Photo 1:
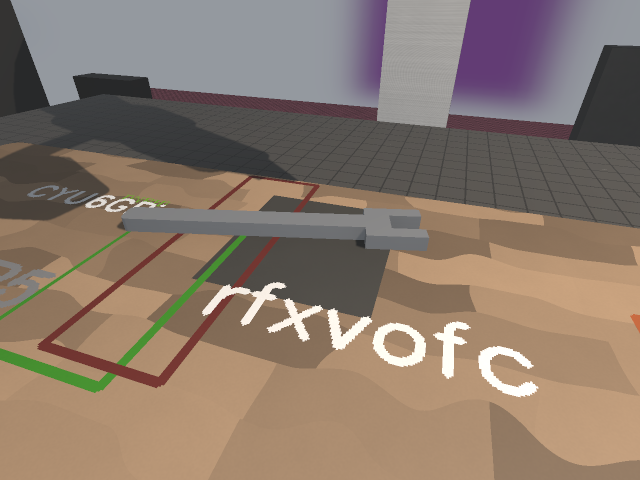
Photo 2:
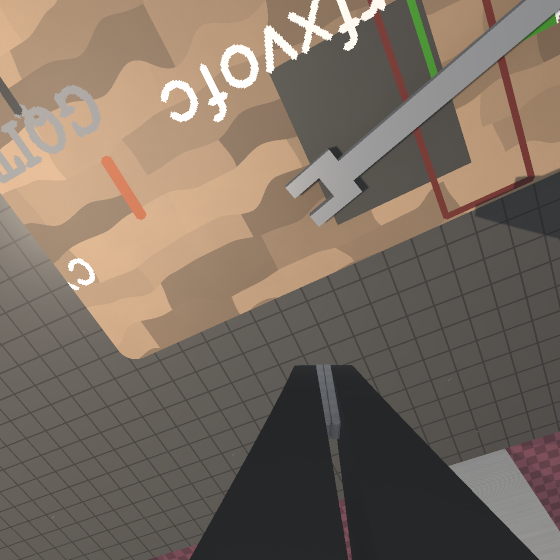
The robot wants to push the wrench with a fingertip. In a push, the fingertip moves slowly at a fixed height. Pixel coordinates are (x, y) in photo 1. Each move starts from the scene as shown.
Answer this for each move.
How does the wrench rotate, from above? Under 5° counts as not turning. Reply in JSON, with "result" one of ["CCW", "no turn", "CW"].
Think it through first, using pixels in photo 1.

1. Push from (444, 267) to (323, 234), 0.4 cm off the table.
Center of mass: (286, 224)
The line of the push goes through the center of mass.
That leaves almost no lever to turn it.
Answer: {"result": "no turn"}

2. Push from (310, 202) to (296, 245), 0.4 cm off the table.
Center of mass: (286, 224)
Looking along the push, its line passes 0.9 cm left of the center of mass.
Pushing on the left turns it clockwise.
Answer: {"result": "CW"}

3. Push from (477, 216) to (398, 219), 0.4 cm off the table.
Center of mass: (286, 224)
The line of the push goes through the center of mass.
That leaves almost no lever to turn it.
Answer: {"result": "no turn"}

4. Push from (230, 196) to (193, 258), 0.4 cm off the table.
Center of mass: (286, 224)
Looking along the push, its line passes 3.7 cm right of the center of mass.
Pushing on the right turns it counterclockwise.
Answer: {"result": "CCW"}

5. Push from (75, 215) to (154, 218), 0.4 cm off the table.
Center of mass: (286, 224)
The line of the push goes through the center of mass.
That leaves almost no lever to turn it.
Answer: {"result": "no turn"}

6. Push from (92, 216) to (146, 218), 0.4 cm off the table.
Center of mass: (286, 224)
The line of the push goes through the center of mass.
That leaves almost no lever to turn it.
Answer: {"result": "no turn"}
